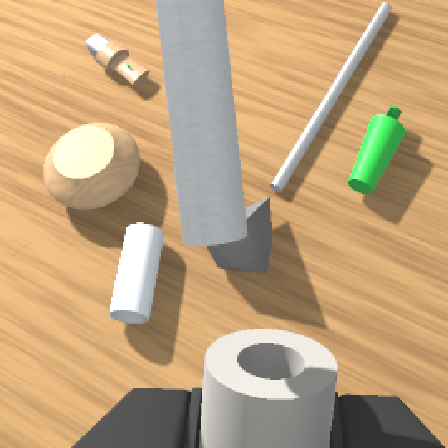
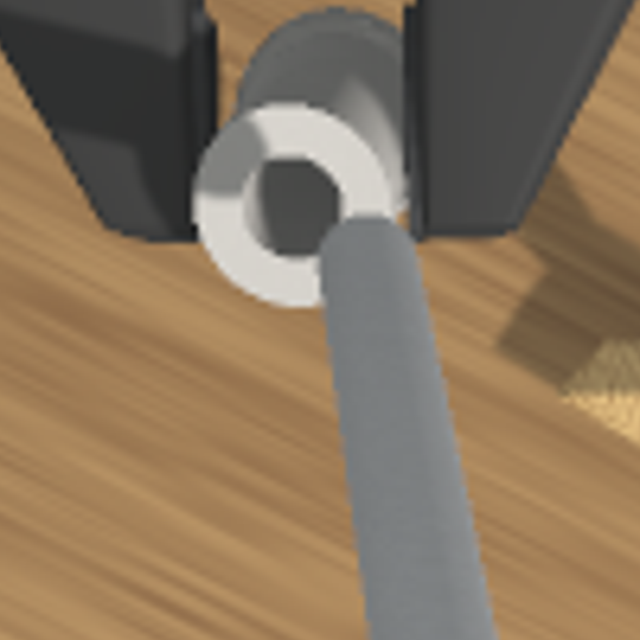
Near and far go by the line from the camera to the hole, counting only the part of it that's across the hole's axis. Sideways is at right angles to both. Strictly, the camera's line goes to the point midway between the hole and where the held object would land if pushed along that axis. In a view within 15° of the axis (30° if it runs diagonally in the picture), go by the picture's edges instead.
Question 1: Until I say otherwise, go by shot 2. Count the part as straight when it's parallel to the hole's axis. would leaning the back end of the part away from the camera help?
no
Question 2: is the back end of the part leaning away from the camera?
yes
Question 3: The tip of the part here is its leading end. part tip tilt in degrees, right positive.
-13
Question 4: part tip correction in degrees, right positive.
13
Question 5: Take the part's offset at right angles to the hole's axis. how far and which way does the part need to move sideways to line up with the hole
7.2 mm left
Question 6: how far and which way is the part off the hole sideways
7.2 mm right
